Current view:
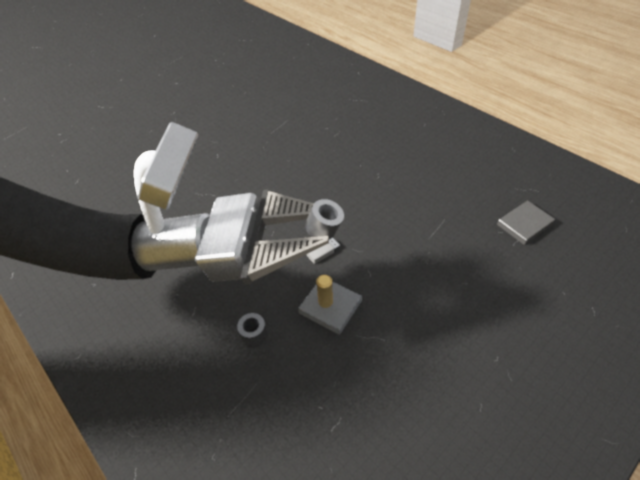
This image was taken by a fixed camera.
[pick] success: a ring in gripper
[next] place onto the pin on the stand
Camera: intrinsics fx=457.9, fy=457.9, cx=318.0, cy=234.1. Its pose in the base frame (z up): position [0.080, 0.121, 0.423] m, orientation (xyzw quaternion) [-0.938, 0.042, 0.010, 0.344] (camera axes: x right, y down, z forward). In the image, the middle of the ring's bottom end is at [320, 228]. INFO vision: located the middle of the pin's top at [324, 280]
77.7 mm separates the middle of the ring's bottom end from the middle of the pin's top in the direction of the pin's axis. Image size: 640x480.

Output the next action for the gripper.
Swing the ring's rear end 20 degrees left and 4 degrees to the far side, pivoting on its leading end. Then slide it straight on.

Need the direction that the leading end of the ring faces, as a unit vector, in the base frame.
[-0.34, 0.07, -0.94]

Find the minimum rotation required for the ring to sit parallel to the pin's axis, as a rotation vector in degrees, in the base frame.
[-4, -20, 0]
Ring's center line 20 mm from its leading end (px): [327, 213]
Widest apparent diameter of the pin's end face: 12 px
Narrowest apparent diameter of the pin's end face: 10 px
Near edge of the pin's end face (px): [324, 284]
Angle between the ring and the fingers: 124 degrees
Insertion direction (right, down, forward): [0.05, 0.64, 0.76]
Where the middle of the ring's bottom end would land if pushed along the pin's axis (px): [323, 280]
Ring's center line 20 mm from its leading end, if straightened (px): [319, 212]
